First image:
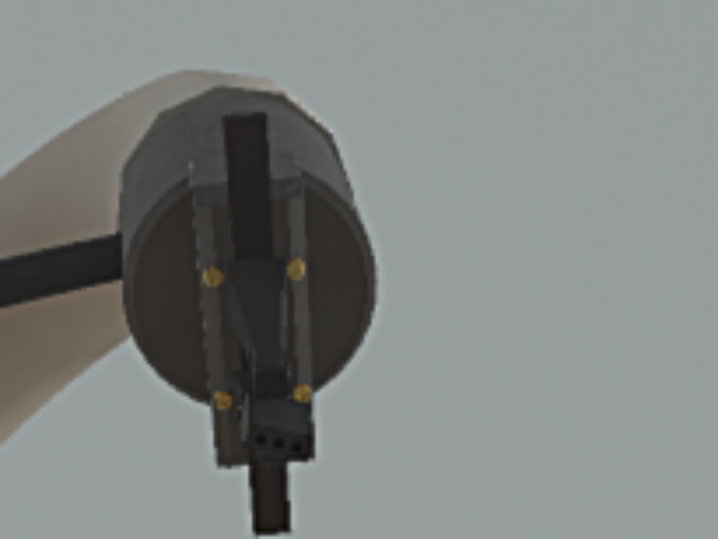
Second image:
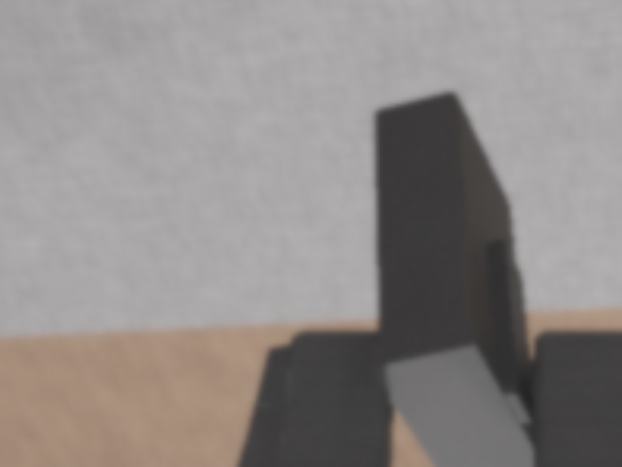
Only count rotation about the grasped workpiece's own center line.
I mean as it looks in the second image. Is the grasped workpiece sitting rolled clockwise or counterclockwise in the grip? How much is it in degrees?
17° counterclockwise
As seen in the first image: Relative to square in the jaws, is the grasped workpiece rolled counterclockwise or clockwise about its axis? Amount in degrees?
17° clockwise
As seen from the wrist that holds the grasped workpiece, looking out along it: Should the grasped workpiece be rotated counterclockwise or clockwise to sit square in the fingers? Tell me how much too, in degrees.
17° clockwise
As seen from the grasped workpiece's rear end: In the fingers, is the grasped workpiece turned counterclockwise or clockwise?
Counterclockwise
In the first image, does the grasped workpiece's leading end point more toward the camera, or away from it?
Toward
